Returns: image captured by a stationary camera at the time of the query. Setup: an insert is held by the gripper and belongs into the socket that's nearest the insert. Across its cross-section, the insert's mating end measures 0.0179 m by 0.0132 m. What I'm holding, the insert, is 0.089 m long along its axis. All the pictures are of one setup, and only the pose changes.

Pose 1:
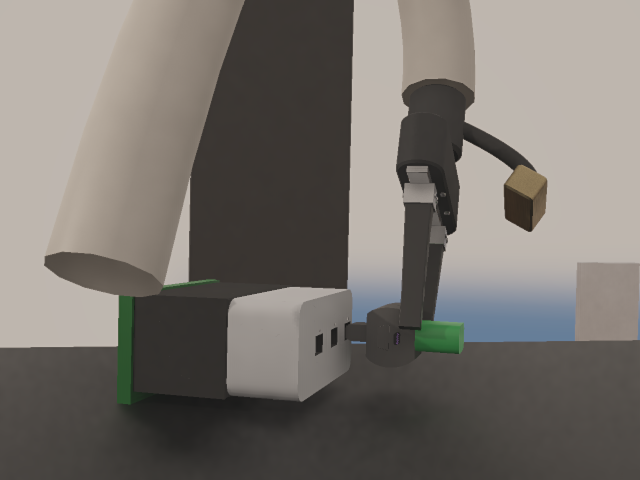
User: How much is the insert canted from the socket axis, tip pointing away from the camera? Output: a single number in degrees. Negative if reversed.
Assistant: 0.0
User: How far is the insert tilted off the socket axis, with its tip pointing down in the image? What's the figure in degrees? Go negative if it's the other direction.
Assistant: -0.2
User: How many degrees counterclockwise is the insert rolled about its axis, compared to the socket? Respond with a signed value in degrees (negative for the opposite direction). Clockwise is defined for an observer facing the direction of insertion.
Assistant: 0.0
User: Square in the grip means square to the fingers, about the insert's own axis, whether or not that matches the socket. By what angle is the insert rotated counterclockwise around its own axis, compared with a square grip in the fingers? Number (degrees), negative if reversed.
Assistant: 23.8
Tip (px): [347, 330]
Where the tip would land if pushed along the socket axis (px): [347, 330]
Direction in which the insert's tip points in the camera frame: [-0.96, -0.03, 0.28]

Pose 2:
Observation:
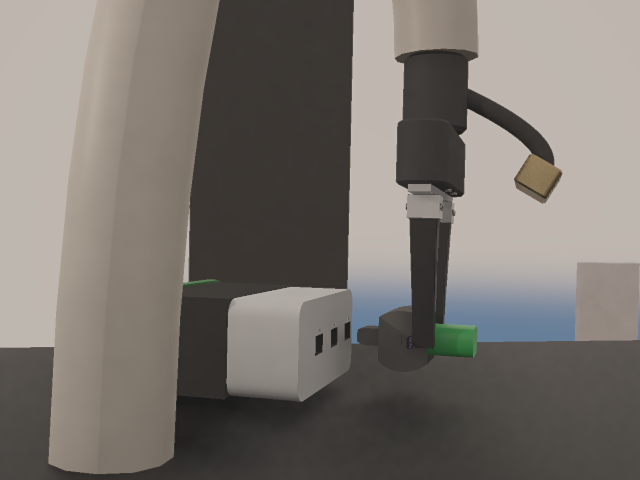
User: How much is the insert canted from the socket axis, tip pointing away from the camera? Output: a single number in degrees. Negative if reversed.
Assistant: 0.0
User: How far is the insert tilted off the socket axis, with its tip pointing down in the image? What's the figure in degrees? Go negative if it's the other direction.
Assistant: 0.0
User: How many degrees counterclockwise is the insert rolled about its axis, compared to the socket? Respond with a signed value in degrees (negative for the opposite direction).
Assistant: 0.0
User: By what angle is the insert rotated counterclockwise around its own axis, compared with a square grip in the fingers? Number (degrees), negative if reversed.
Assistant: 1.5
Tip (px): [359, 334]
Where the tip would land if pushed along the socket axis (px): [345, 333]
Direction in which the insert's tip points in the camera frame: [-0.96, -0.03, 0.28]

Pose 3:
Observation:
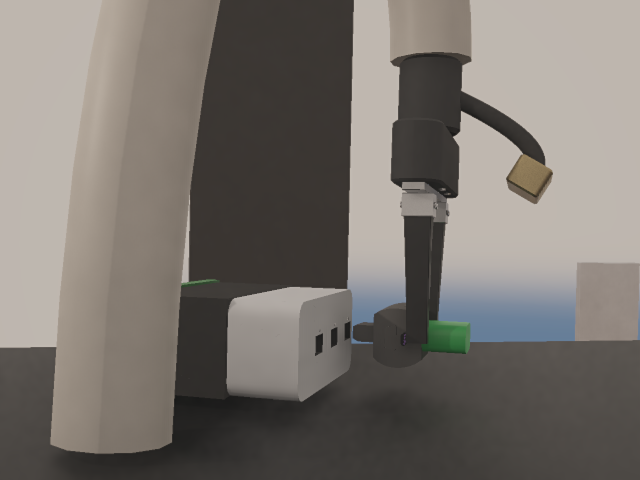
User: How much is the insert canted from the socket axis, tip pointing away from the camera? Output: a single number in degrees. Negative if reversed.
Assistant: 0.0
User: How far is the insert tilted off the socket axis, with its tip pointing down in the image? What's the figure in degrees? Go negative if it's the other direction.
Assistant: 0.0
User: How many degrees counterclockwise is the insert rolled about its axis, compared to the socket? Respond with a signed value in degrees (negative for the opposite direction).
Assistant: 0.8
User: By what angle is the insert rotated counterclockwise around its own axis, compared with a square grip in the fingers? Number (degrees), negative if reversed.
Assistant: 3.5
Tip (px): [354, 331]
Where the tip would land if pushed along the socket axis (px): [349, 330]
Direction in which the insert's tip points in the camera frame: [-0.96, -0.03, 0.28]

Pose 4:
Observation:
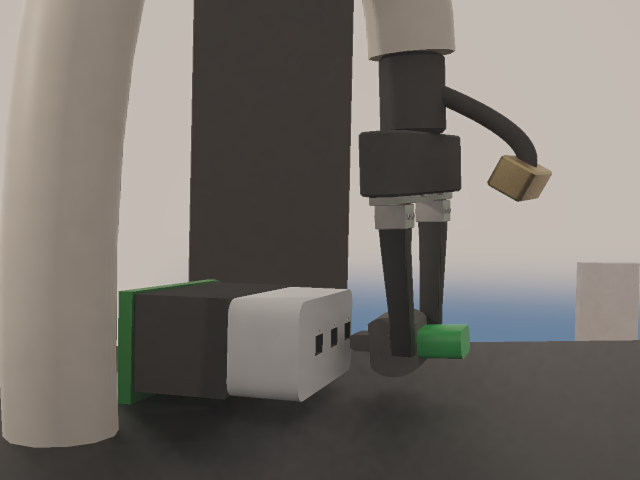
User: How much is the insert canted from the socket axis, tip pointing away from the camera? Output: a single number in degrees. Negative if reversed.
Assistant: 5.1
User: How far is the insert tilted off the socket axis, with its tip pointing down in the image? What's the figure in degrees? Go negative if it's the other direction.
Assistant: 3.0
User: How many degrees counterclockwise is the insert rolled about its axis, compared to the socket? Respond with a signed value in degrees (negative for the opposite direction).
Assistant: 4.7
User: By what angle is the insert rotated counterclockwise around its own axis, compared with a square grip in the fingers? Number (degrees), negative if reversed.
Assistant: 0.5
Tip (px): [352, 340]
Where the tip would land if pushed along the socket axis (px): [347, 340]
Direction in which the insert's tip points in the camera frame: [-0.93, 0.04, 0.36]

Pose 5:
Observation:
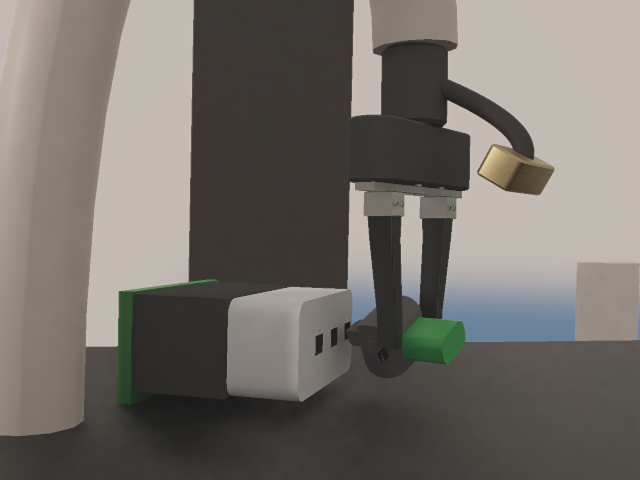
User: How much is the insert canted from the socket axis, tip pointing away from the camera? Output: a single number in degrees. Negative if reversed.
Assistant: 20.6
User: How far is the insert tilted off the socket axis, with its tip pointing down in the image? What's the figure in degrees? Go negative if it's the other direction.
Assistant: -2.1
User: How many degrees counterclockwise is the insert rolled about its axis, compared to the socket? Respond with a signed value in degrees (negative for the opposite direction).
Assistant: 25.1
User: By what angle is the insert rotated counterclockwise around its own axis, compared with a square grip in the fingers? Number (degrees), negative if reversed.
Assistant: 25.1
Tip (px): [351, 331]
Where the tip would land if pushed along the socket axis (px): [346, 331]
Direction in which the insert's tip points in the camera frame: [-0.80, -0.02, 0.60]

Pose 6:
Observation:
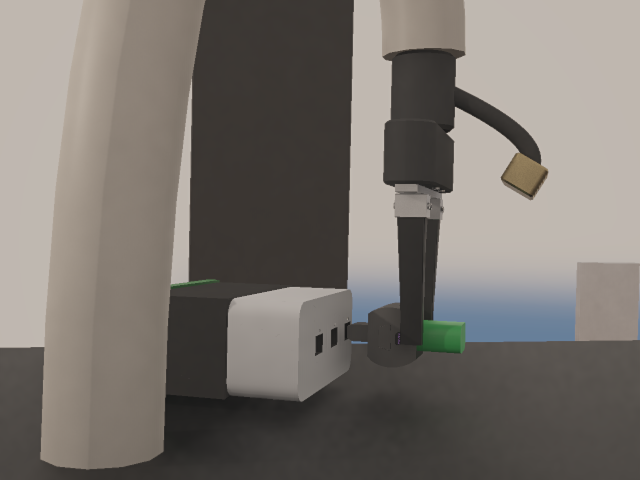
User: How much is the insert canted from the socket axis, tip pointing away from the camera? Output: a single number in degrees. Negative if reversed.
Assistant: 0.0
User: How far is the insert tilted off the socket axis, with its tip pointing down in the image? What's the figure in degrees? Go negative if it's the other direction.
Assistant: 0.0
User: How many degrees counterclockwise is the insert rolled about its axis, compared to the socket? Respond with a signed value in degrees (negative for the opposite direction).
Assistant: 0.0
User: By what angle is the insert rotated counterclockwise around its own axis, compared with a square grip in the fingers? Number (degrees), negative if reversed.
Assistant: 0.0
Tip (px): [349, 331]
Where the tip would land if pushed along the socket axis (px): [347, 330]
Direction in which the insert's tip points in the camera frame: [-0.96, -0.03, 0.28]
